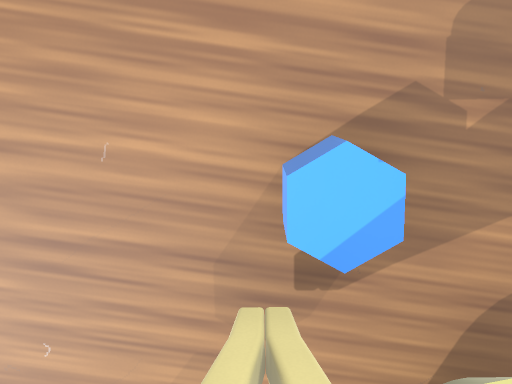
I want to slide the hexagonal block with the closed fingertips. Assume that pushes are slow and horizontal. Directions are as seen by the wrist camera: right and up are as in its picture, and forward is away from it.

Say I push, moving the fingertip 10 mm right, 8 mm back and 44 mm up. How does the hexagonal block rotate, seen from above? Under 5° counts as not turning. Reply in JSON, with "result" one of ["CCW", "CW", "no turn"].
{"result": "CW"}

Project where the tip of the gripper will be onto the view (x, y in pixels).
(298, 188)

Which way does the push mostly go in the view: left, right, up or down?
up

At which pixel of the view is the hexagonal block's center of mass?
(337, 199)
